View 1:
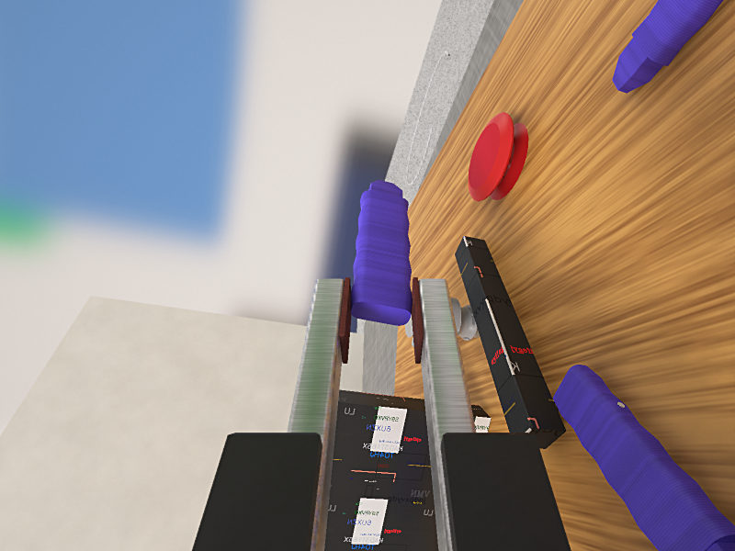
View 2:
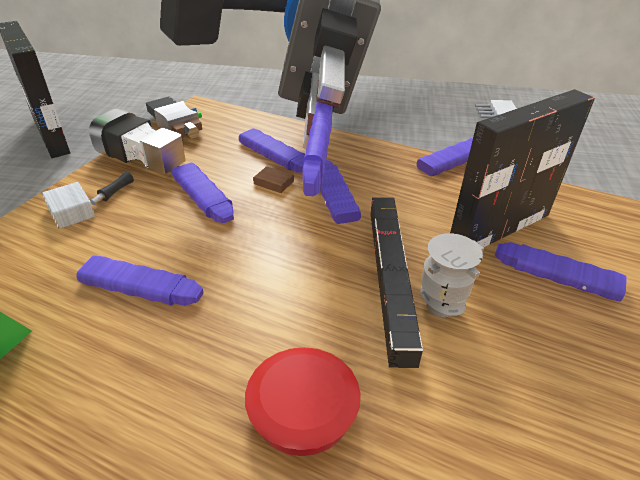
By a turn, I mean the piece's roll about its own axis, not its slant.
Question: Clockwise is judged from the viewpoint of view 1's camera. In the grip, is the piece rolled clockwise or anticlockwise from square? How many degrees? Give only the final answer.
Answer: clockwise, 15°
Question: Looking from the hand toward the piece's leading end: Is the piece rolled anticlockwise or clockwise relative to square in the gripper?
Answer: clockwise
